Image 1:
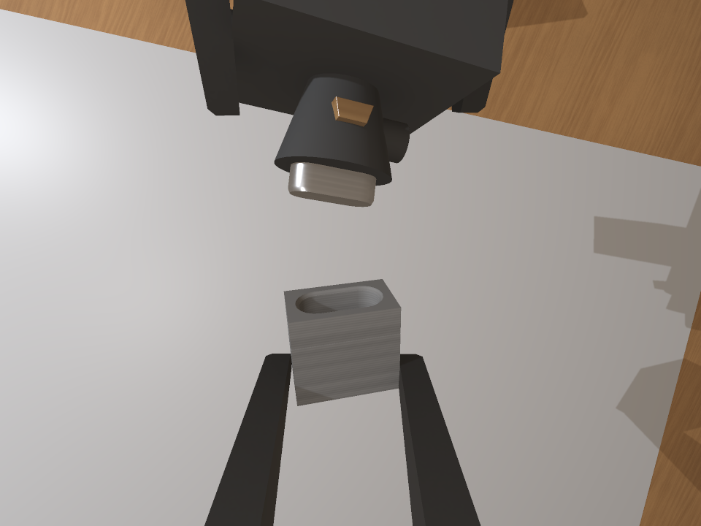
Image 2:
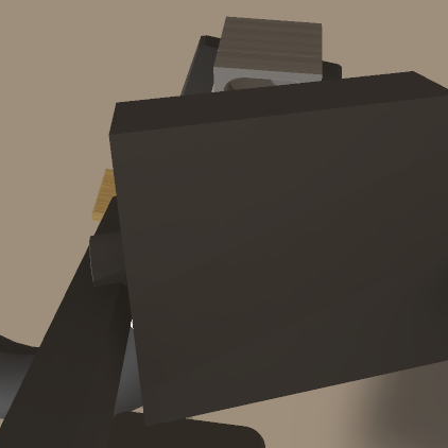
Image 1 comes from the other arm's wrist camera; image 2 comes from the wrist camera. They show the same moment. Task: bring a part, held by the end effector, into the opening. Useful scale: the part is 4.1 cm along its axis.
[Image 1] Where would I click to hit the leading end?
(331, 199)
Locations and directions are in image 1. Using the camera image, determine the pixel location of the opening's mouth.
(339, 298)
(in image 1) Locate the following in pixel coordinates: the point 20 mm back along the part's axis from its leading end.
(341, 111)
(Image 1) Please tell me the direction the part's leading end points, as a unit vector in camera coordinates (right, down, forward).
[-0.11, 0.99, -0.03]
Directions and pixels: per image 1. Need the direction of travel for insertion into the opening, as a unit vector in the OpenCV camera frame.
[0.03, 0.91, 0.41]
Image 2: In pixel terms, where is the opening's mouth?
(266, 96)
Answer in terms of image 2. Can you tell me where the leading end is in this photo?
(256, 160)
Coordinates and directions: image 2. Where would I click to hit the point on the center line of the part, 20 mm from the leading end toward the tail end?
(274, 200)
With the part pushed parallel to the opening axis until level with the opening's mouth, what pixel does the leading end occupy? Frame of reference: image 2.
(264, 90)
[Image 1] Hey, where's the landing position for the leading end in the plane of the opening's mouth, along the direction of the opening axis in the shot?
(336, 295)
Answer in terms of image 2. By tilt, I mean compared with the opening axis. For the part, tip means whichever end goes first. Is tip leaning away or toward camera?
away
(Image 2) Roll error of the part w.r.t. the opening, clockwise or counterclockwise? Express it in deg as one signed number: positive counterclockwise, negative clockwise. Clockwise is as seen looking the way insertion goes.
+4.3
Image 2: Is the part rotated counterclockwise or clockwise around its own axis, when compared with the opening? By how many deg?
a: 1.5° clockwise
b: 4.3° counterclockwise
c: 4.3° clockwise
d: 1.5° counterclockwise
b
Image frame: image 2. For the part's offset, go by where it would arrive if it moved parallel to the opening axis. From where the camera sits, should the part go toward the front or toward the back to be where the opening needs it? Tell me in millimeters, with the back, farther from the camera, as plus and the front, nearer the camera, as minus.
+1.8 mm
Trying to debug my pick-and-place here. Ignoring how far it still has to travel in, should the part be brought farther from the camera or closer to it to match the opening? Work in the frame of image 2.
Farther
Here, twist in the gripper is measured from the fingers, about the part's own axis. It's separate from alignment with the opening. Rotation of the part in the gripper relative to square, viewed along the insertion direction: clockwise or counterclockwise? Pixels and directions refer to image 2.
Counterclockwise
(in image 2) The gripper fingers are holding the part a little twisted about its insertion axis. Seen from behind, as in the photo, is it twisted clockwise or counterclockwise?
Counterclockwise
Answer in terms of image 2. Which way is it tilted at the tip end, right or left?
left
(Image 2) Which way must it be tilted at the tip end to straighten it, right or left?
right
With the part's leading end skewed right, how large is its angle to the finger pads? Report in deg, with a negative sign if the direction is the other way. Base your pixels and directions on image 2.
-12.7
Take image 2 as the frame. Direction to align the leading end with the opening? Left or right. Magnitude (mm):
0.7 mm right
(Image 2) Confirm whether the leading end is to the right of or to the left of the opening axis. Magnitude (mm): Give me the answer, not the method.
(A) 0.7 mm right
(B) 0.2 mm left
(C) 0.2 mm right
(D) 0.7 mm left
D
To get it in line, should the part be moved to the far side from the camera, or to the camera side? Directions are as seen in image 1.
To the camera side, 1.8 mm.
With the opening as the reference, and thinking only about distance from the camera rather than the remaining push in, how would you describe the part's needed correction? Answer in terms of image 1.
Closer to the camera
